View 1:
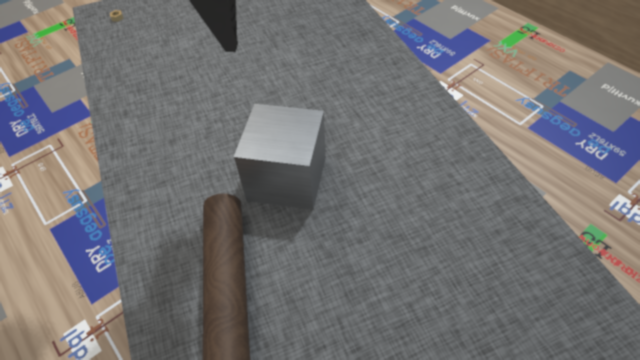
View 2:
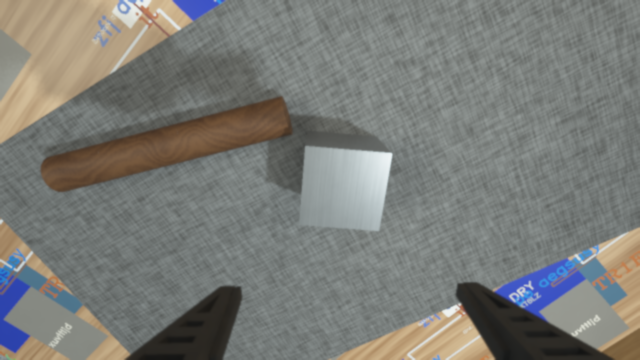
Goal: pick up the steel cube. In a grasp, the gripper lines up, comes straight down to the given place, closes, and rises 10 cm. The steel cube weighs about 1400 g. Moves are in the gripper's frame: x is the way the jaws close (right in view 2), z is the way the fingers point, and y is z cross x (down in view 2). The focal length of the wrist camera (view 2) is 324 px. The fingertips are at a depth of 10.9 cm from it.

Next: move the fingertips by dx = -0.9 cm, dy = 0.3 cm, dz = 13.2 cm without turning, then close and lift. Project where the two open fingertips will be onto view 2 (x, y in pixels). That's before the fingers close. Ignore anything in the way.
(270, 177) and (369, 176)

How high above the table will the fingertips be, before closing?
3.5 cm

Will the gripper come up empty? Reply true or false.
true

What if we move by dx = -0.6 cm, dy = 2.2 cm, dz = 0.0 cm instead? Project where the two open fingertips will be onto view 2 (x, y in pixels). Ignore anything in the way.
(230, 343) and (431, 340)

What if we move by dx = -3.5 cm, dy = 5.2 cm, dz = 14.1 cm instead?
(241, 232) and (331, 231)

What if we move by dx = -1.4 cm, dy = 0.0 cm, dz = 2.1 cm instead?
(217, 258) and (399, 256)

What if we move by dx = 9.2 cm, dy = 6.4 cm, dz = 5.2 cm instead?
(439, 324) and (568, 322)
